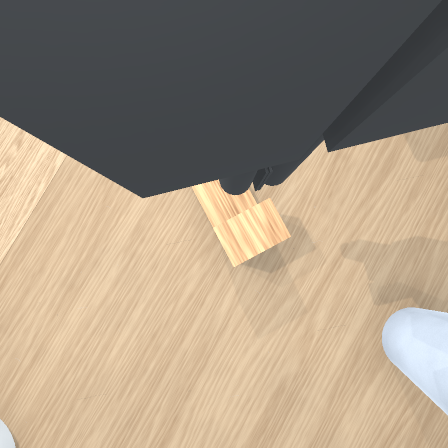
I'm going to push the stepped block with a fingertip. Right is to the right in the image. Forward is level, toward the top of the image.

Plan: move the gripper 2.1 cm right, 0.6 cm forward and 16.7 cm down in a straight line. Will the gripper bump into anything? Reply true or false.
true
